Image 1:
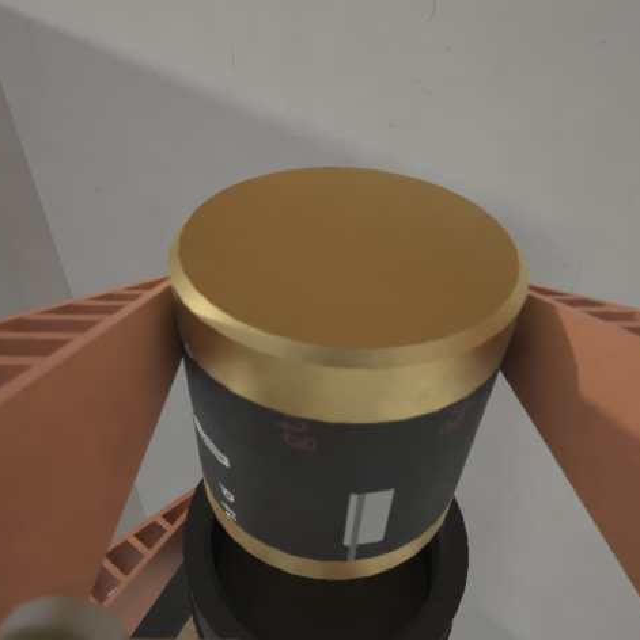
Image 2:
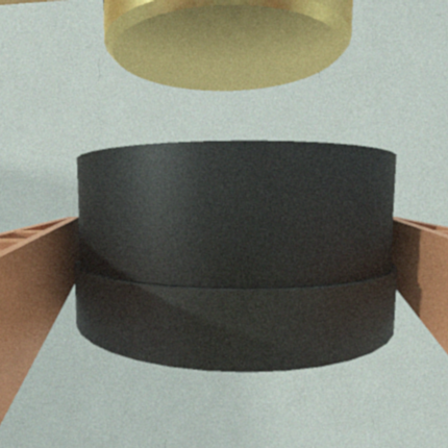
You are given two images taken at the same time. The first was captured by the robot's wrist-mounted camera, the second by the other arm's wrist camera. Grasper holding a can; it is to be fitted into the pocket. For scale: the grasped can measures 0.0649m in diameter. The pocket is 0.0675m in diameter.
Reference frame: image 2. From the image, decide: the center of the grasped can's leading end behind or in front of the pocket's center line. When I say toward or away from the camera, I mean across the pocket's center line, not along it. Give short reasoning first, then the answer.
Image 2: leading end at (225, 59), pocket at (232, 163)
Image 1: leading end at (327, 459), pocket at (325, 523)
Let g be the gap along the axis, d the offset away from image 2's camera, and s the offset to the right in image 2
s ≈ -2.0 mm
In image 2 it looks 27.8 mm out along the axis: 1.0 g - 0.1 d = 27.8
In image 1 it looks 15.9 mm out along the axis: 0.49 g + 0.73 d - 0.49 s = 15.9
Solving: g = 28.0 mm, d = 1.7 mm
=> Behind
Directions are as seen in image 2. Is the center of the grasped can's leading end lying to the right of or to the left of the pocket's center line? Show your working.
Leading end at (225, 59), pocket at (232, 163)
Gap along the axis ≈ 28.1 mm
Pushed straight in, it lands at (225, 163)
Its miss has a component of 7.3 px to the left
Scale that way ≈ 3.57 px/mm
Offset = 7.3 / 3.57 = 2.0 mm
=> Left
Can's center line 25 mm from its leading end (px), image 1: (333, 395)
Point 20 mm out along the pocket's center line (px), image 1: (328, 485)
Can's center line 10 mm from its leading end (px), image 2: (226, 21)
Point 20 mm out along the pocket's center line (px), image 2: (232, 88)
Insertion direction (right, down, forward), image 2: [0.00, 0.99, 0.12]
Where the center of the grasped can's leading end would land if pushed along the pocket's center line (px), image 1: (323, 515)
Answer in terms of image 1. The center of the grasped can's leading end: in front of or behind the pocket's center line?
Behind
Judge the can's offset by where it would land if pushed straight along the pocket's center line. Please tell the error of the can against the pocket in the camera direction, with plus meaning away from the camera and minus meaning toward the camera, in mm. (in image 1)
+2.6 mm
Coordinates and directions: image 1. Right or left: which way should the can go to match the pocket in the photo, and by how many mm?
Right, 0.7 mm
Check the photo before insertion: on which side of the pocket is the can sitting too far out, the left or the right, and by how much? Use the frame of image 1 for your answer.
The left, 0.7 mm
